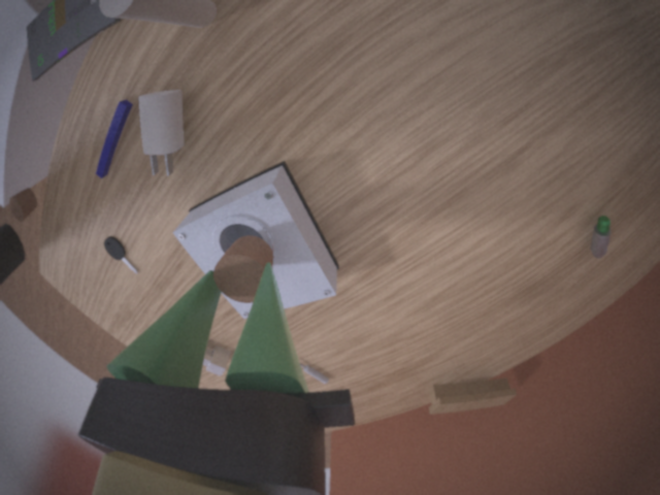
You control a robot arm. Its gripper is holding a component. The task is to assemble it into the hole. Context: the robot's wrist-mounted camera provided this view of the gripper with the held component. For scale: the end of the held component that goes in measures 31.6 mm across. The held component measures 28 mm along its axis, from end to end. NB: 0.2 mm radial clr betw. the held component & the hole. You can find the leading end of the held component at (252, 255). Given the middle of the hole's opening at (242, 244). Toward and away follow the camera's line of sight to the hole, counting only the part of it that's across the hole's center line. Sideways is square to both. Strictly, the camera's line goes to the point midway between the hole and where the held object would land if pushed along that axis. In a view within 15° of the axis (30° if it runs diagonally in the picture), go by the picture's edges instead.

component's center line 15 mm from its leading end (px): (246, 268)
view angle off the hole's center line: 40°
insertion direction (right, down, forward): [0.04, -0.59, 0.80]
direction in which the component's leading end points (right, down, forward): [0.00, -0.50, 0.87]
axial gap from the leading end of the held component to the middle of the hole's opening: 3.4 mm
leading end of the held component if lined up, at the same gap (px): (240, 248)
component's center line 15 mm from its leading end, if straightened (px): (246, 270)
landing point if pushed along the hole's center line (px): (253, 252)
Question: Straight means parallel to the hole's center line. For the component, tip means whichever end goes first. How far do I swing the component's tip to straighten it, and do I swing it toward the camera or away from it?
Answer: 7°, toward the camera
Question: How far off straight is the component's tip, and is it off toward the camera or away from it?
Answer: 7°, away from the camera
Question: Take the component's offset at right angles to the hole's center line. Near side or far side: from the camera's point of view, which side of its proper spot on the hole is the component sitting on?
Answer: Far side
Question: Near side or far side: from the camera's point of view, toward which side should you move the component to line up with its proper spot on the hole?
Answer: Near side
